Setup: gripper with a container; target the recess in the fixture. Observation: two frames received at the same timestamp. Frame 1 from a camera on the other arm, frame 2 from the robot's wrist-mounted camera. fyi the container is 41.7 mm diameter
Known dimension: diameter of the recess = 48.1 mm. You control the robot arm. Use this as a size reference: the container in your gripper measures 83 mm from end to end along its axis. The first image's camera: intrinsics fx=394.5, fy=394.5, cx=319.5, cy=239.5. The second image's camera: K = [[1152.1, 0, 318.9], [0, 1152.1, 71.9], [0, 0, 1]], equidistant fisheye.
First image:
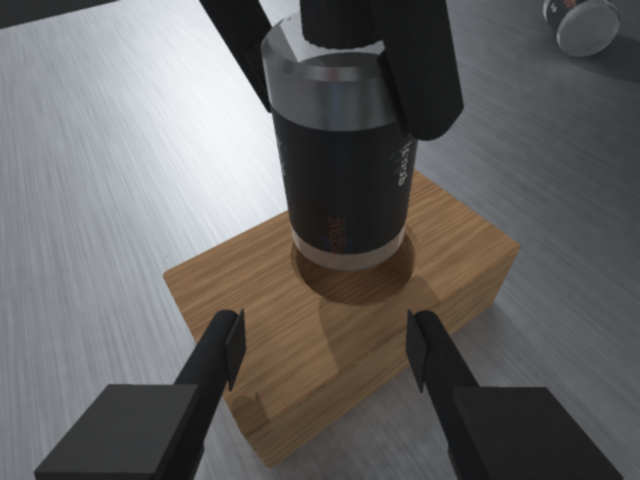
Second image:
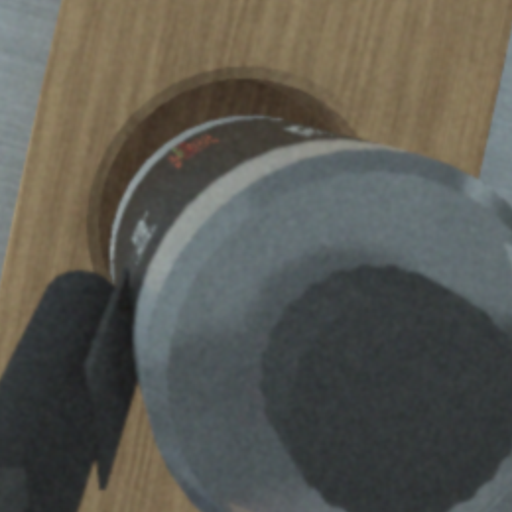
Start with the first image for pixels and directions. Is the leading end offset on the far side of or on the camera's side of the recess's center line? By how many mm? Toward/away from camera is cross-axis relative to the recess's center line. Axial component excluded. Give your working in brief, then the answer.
The first image: leading end at (347, 229), recess at (355, 250)
The second image: leading end at (247, 252), recess at (246, 225)
Let g be the gap along the axis, d the offset away from the first image's camera, and s the offset to the right in the first image
s ≈ -2.9 mm
In the first image it looks 8.1 mm out along the axis: 0.64 g + 0.77 d + 0.01 s = 8.1
In the second image it looks 2.7 mm out along the axis: 0.21 g - 0.97 d + 0.12 s = 2.7
Solving: g = 13.1 mm, d = -0.3 mm
Answer: Camera's side, 0.3 mm
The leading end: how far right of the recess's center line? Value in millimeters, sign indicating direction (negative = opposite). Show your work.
Leading end at (347, 229), recess at (355, 250)
Gap along the axis ≈ 13.1 mm
Pushed straight in, it lands at (347, 251)
Its miss has a component of 7.3 px left
Scale that way ≈ 2.5 px/mm
Offset = 7.3 / 2.5 = 2.9 mm
Answer: -2.9
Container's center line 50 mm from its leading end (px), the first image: (346, 108)
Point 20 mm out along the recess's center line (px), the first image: (355, 215)
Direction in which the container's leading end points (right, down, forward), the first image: [0.06, 0.66, 0.75]
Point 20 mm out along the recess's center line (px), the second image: (268, 245)
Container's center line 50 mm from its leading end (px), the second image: (320, 324)
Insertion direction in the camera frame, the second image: [-0.22, -0.01, 0.98]
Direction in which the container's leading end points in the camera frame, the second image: [-0.22, -0.01, 0.98]
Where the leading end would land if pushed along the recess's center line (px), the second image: (234, 239)
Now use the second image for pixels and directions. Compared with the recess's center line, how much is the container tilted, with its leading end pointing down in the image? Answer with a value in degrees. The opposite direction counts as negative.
0
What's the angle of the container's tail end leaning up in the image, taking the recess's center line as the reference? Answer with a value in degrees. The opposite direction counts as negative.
0
